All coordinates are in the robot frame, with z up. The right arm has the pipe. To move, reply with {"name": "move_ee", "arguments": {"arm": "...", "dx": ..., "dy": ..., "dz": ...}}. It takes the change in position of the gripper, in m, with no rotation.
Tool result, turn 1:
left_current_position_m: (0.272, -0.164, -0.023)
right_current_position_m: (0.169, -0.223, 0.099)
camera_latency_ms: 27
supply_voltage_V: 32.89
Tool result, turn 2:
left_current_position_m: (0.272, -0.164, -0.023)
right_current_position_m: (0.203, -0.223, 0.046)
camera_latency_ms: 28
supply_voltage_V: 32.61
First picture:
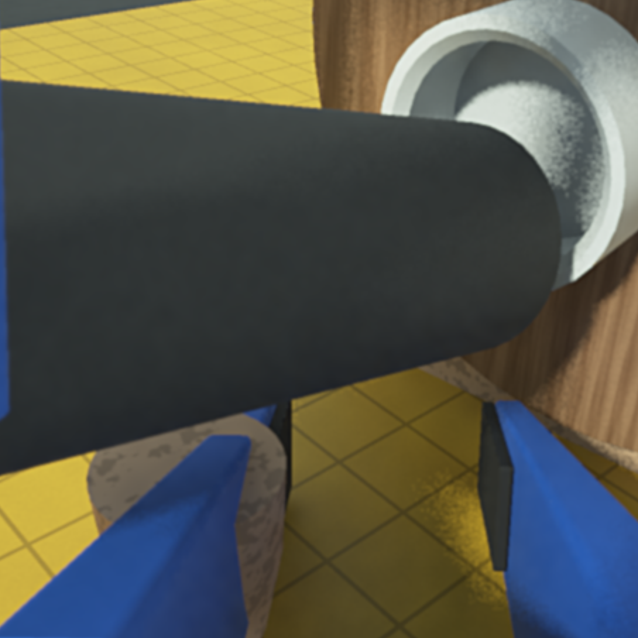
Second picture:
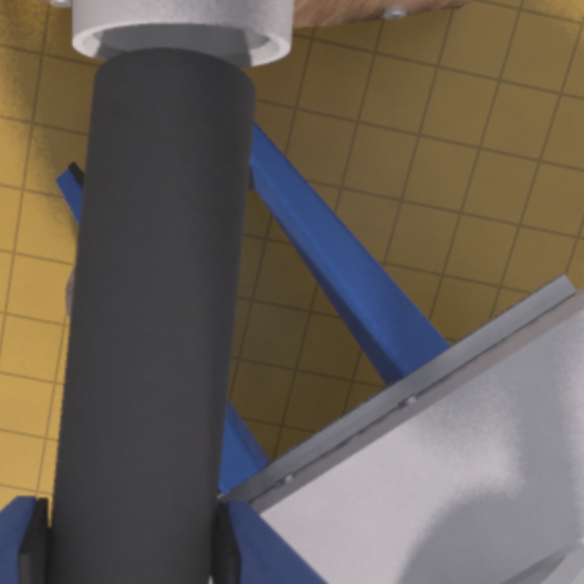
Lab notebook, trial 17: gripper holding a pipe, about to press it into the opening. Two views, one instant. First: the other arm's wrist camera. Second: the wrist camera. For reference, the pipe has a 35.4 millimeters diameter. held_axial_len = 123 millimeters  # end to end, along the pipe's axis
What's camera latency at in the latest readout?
28 ms
